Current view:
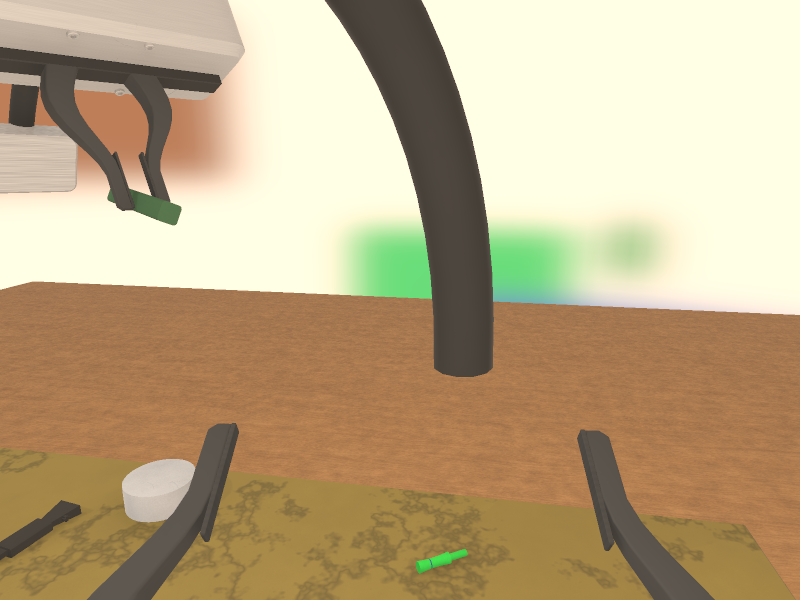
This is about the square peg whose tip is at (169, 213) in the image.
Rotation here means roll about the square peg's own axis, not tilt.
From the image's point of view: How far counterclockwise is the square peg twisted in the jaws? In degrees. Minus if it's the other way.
-23
